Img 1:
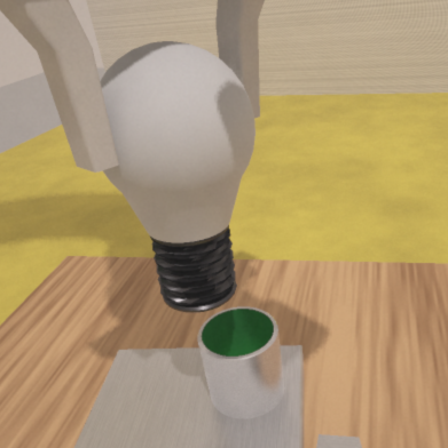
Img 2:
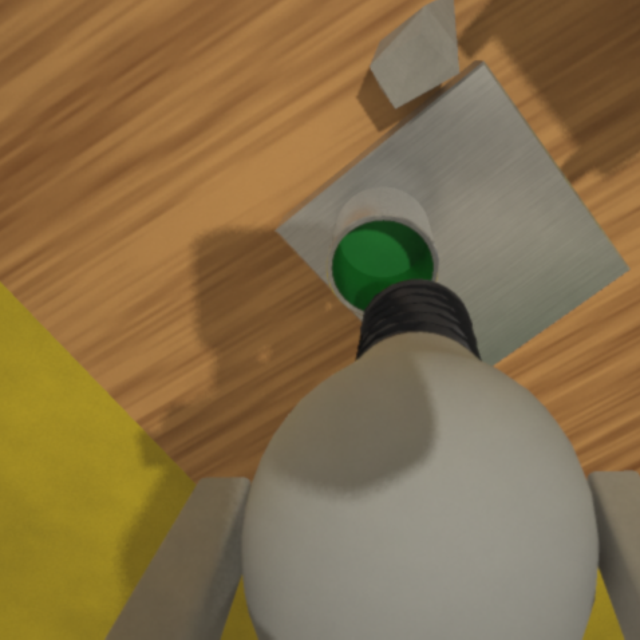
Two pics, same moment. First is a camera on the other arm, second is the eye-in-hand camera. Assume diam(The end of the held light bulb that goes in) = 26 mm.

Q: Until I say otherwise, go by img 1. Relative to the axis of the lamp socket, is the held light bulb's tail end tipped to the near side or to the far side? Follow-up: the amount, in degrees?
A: Far side, 2.0°

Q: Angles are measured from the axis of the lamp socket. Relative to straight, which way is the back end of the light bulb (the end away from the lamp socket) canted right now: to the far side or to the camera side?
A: Far side

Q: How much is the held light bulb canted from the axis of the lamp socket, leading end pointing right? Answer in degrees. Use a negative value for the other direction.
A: -2.5

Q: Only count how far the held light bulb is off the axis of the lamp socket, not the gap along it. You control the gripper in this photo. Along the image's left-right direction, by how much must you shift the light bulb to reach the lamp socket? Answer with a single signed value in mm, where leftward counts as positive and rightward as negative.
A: -10 mm
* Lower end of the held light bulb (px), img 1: (199, 292)
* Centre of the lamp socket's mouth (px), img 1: (237, 331)
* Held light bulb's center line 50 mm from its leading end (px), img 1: (176, 147)
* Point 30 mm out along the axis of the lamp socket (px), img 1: (225, 261)
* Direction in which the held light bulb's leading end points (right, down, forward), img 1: [0.08, 0.85, 0.52]
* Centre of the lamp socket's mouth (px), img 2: (383, 268)
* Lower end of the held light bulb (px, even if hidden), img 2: (417, 327)
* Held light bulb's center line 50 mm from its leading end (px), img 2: (419, 494)
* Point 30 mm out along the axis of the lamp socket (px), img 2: (383, 322)
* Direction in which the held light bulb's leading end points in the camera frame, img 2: [-0.01, -0.32, 0.95]
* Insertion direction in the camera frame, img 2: [-0.06, -0.32, 0.95]
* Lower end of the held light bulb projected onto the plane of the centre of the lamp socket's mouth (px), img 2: (412, 293)
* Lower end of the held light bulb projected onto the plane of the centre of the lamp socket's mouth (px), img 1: (208, 334)

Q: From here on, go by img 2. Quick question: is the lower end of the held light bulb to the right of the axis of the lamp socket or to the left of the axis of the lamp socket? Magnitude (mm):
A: Right, 7 mm
